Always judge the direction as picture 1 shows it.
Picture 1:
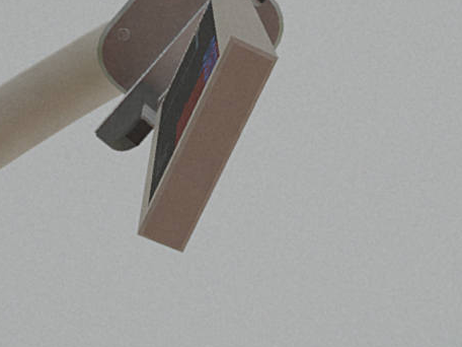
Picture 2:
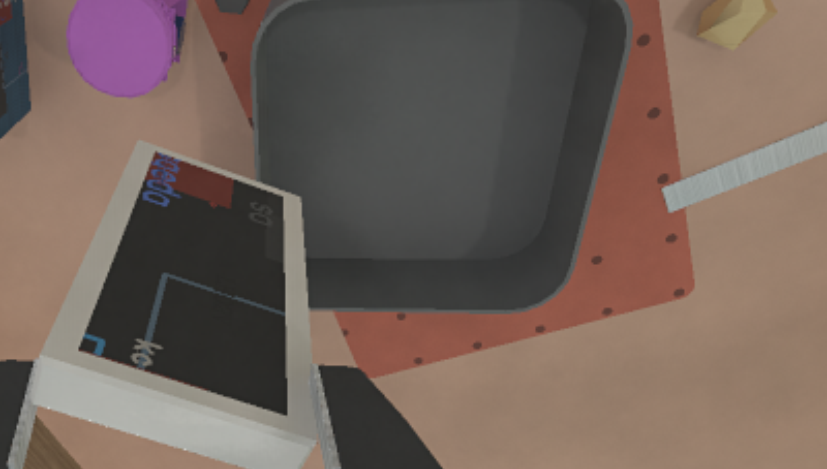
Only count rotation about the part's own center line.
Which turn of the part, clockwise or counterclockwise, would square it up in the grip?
clockwise

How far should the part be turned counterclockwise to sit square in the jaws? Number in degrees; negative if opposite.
-16
